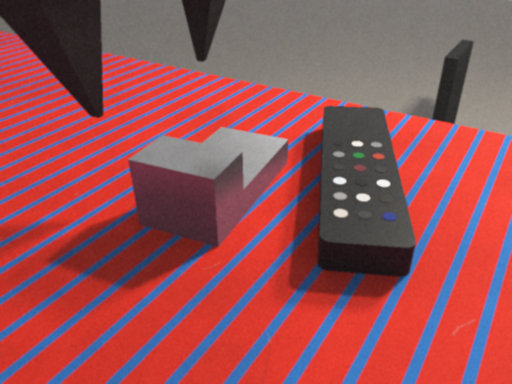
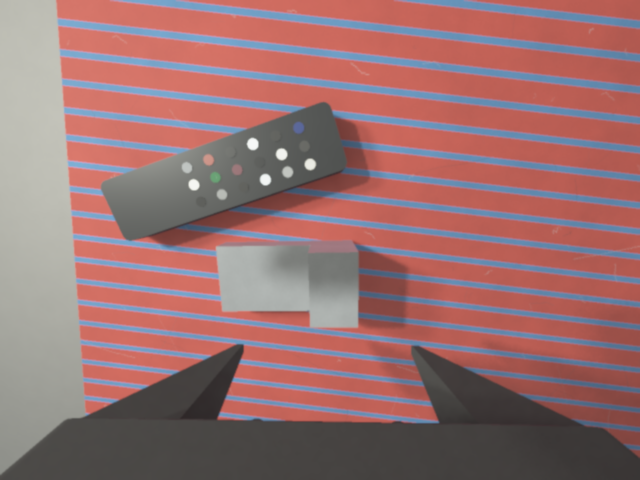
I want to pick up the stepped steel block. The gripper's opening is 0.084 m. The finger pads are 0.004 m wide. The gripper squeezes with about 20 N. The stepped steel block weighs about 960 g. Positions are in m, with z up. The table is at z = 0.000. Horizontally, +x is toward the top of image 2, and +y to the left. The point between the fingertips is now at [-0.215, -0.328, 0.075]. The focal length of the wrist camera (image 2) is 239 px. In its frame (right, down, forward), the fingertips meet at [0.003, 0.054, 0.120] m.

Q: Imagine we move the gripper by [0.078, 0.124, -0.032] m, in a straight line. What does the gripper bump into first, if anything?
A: Nothing

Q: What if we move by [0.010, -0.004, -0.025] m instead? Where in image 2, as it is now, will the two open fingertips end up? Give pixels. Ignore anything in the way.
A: [262, 306] and [403, 307]

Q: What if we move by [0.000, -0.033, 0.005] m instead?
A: [308, 354] and [485, 356]

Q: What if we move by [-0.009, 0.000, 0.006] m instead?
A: [241, 371] and [413, 373]

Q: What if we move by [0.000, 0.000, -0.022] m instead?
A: [256, 324] and [398, 325]
